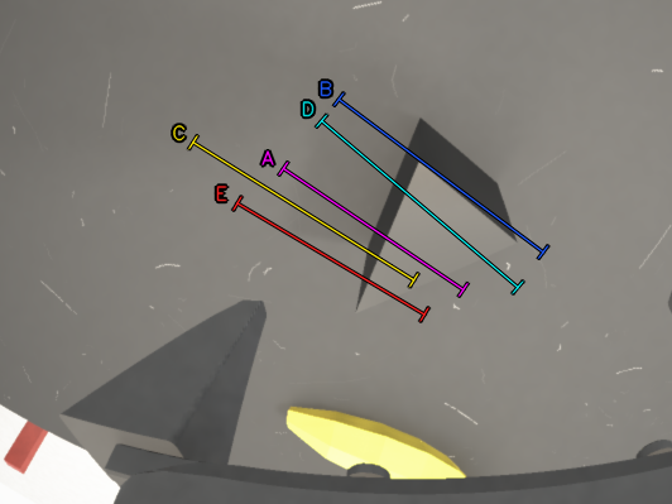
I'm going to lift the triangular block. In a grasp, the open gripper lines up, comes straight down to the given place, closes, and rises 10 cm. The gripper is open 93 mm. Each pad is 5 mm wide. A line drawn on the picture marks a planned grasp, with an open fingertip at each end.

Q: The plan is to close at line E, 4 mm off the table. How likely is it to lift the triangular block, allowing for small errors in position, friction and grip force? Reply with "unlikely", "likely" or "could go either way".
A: unlikely
